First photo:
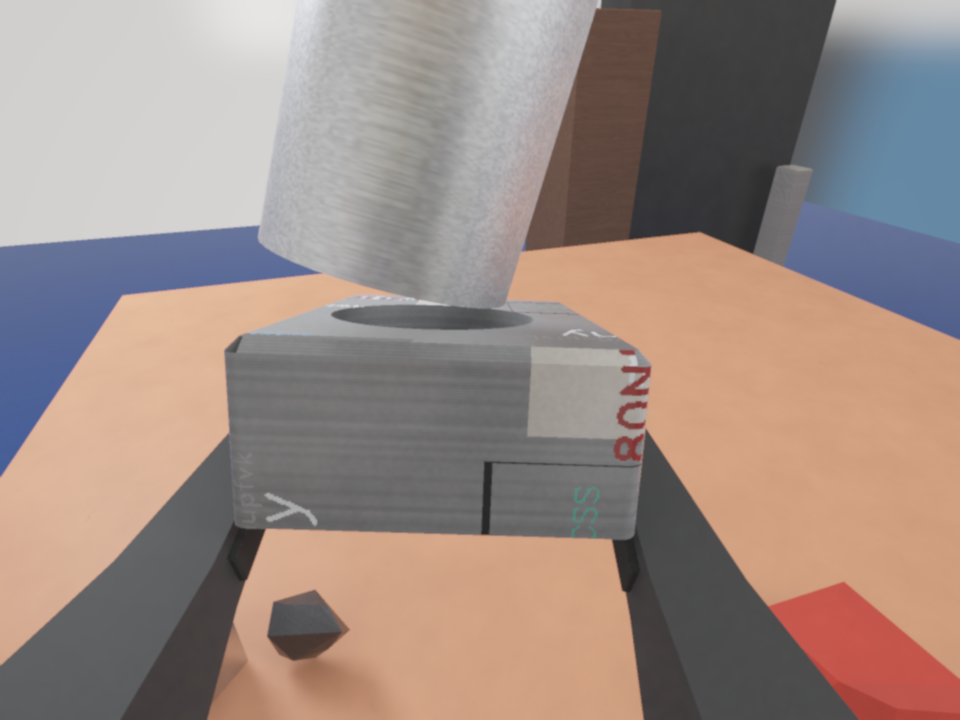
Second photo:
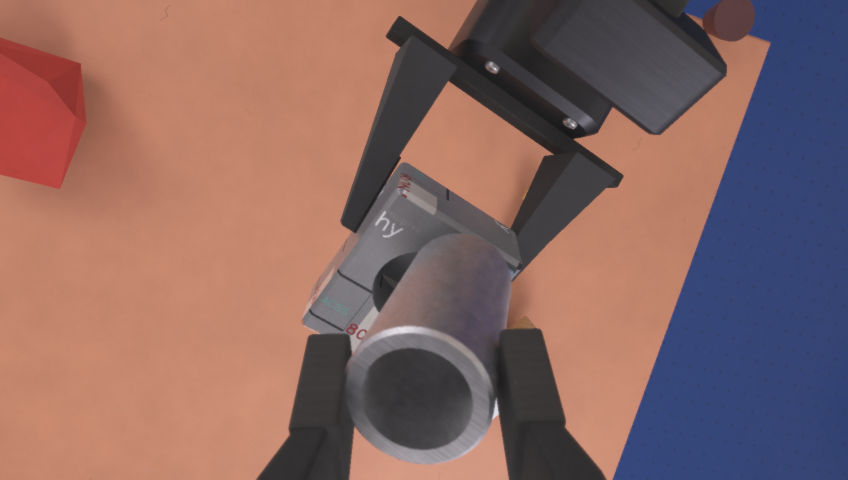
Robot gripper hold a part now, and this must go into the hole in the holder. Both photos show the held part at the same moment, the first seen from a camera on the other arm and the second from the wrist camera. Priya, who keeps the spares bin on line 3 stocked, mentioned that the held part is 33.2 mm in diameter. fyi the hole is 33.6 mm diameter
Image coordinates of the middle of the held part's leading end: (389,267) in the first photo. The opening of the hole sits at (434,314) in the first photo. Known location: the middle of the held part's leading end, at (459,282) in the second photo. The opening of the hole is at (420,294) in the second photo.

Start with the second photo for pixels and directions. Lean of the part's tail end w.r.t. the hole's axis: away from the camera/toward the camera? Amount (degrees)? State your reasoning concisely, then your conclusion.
Leading end at (459,282)
50 mm back along its center line: (433,353)
If it were straight, that would be at (463,390)
The difference has a component of 31.9 px toward the camera
At about 3.11 px/mm, that's 31.9 / 3.11 = 10.3 mm
Its tail end leans asin(10.3 / 50) = 12° that way, so its leading end points away from the camera
Answer: Toward, 12°
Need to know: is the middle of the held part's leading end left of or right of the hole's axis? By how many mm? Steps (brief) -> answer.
Leading end at (459,282), hole at (420,294)
Gap along the axis ≈ 8.1 mm
Pushed straight in, it lands at (459,269)
Its miss has a component of 38.1 px right
Scale that way ≈ 2.95 px/mm
Offset = 38.1 / 2.95 = 12.9 mm
Answer: Right, 12.9 mm
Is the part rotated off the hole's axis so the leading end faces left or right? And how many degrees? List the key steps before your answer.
Leading end at (459,282)
50 mm back along its center line: (433,353)
If it were straight, that would be at (463,390)
The difference has a component of 30.9 px left
At about 4.02 px/mm, that's 30.9 / 4.02 = 7.7 mm
Its tail end leans asin(7.7 / 50) = 9° that way, so its leading end points right
Answer: Right, 9°
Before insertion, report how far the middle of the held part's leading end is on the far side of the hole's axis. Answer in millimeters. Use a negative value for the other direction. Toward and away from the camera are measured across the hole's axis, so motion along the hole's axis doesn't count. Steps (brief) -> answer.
The second photo: leading end at (459,282), hole at (420,294)
The first photo: leading end at (389,267), hole at (434,314)
Let g be the gap along the axis, d the offset away from the second photo's camera, and s the offset to the right in the second photo
s ≈ 12.9 mm
In the second photo it looks -4.5 mm out along the axis: 0.56 g + 0.83 d - 0.05 s = -4.5
In the first photo it looks 6.2 mm out along the axis: 0.99 g + 0.1 d - 0.06 s = 6.2
Solving: g = 8.1 mm, d = -10.1 mm
Answer: -10.1
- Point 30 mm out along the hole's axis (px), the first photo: (437,124)
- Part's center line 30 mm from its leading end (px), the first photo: (446,25)
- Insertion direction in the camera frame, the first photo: [-0.04, 0.98, 0.20]
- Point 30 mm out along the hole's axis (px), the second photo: (417,349)
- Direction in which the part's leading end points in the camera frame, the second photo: [0.18, -0.28, 0.94]
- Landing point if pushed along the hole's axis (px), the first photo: (389,326)
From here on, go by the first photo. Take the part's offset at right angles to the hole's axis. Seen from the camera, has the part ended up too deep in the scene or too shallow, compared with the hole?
Too shallow
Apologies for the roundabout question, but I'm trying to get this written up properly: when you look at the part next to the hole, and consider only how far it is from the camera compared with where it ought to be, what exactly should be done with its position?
Move it farther from the camera
